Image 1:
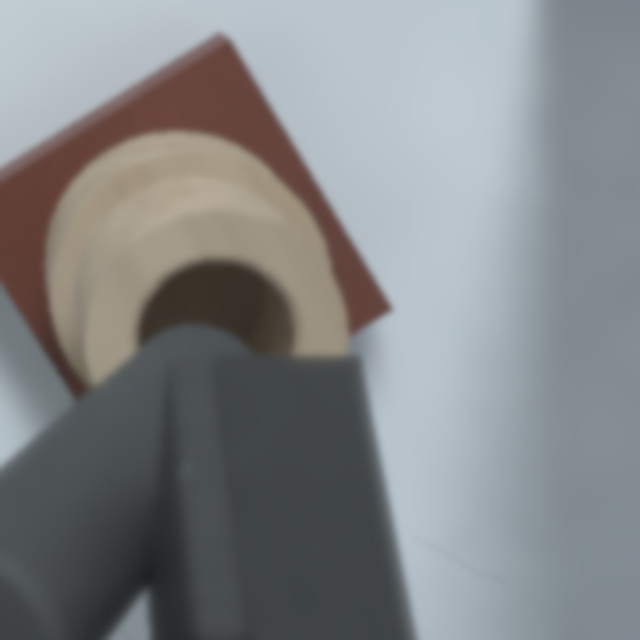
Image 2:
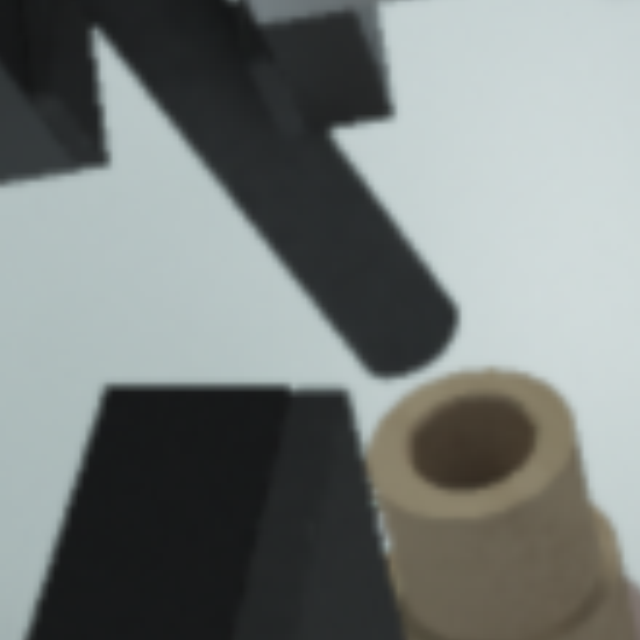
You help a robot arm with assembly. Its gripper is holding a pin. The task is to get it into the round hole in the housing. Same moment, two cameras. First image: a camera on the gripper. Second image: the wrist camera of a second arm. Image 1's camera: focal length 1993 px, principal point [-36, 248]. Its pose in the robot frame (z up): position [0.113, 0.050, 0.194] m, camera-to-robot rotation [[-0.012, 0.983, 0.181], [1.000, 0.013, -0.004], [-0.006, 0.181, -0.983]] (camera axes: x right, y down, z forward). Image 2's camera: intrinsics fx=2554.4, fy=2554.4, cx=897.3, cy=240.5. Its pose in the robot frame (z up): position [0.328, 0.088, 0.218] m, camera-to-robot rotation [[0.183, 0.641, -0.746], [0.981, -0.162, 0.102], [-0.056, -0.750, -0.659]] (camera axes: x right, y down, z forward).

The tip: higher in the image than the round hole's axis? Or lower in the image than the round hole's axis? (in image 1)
lower
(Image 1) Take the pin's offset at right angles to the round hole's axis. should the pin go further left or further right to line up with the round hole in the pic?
further right
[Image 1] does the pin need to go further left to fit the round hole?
no
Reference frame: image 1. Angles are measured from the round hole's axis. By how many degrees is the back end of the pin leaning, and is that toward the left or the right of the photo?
18.5°, toward the left.
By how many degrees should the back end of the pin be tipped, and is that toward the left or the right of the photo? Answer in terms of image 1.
18.5°, toward the right.
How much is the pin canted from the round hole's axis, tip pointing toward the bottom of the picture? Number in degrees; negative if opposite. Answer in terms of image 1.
0.9
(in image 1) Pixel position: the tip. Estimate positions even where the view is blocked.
[198, 395]
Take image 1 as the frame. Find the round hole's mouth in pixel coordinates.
[216, 340]
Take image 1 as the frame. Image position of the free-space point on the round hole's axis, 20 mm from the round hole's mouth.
[251, 406]
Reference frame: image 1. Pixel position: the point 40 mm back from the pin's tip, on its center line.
[34, 568]
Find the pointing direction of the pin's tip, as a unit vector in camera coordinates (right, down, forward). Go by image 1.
[0.32, -0.16, 0.93]
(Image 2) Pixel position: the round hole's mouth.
[471, 440]
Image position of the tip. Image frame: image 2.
[413, 340]
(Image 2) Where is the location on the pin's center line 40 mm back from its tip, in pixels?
[178, 31]
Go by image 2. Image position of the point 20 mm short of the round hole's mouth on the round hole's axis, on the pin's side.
[435, 289]
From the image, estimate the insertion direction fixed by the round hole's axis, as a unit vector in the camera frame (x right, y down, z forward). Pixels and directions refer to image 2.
[0.06, 0.75, 0.66]
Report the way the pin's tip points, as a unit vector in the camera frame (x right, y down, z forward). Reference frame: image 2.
[0.37, 0.67, 0.65]
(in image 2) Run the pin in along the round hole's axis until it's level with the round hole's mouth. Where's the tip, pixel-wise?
[441, 450]
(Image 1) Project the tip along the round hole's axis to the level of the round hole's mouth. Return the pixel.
[177, 347]
